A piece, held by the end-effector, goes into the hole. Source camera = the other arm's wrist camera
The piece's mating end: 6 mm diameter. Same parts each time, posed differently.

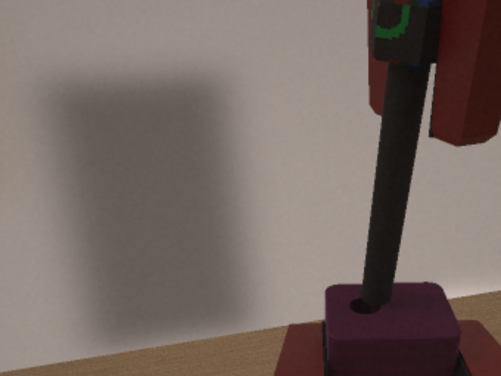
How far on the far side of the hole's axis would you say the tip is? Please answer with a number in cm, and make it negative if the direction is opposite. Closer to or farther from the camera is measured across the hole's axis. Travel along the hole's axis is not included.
+0.3
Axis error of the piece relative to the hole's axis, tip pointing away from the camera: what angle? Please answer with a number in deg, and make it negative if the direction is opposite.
+9
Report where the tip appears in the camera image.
(376, 295)

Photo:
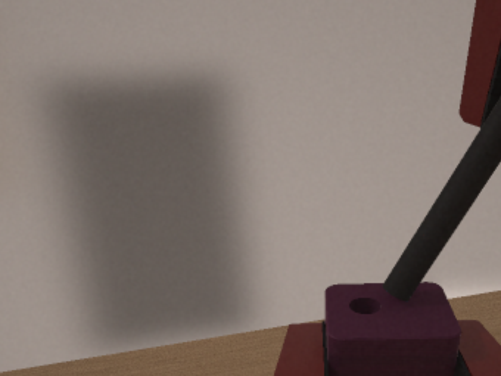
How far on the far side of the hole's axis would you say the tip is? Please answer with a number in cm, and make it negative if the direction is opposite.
+0.3
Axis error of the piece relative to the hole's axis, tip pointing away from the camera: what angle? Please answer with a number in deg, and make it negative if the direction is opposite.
-12
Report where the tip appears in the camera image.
(395, 292)

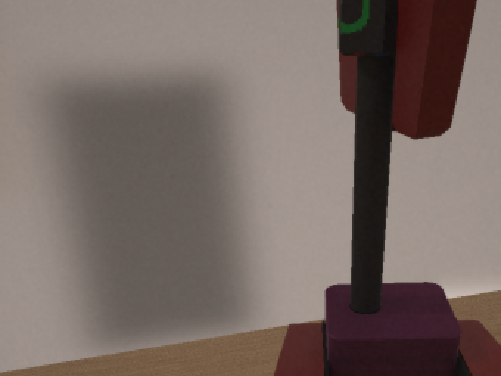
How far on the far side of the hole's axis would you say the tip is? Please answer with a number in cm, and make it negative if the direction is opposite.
0.0
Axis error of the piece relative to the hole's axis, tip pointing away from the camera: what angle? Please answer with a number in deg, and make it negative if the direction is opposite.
0
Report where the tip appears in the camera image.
(365, 305)

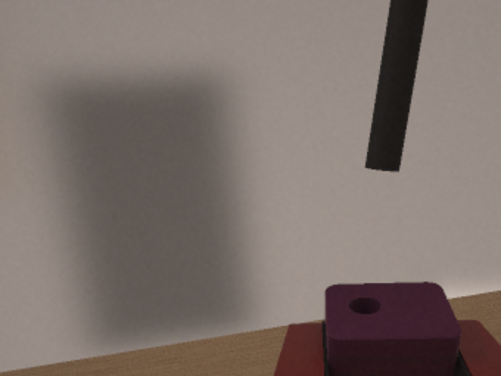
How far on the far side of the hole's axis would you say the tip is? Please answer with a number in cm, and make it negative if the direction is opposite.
+0.3
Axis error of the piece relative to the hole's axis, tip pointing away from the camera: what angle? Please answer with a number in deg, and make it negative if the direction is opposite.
-21
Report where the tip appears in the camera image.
(382, 169)

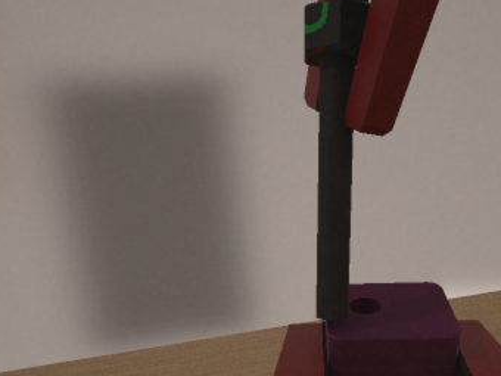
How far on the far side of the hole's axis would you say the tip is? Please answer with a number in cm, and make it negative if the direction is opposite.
-0.7
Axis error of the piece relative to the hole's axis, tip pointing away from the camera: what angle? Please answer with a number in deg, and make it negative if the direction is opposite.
-22
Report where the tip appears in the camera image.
(332, 317)

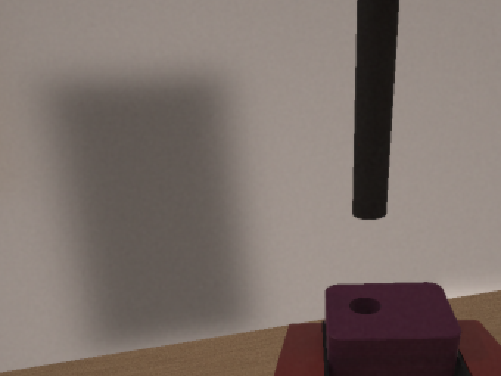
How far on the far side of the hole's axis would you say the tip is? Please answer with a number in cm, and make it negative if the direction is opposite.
0.0
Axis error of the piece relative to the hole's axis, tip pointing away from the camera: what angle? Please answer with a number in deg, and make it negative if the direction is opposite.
0
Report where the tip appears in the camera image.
(369, 213)

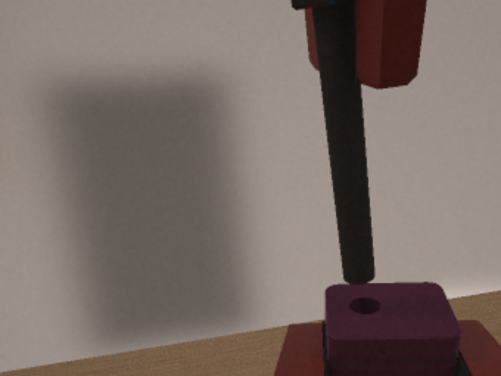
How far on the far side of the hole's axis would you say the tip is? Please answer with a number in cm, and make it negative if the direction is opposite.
-0.1
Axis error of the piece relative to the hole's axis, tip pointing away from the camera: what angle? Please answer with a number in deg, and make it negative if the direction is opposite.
+3
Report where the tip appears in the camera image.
(359, 276)

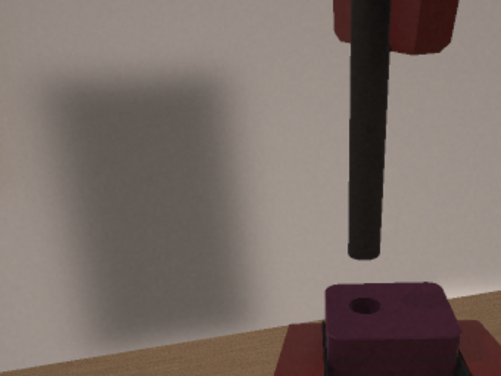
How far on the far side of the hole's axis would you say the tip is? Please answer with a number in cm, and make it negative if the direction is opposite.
+0.1
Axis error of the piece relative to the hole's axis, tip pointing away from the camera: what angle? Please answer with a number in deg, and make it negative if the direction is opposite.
-1
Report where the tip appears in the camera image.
(363, 253)
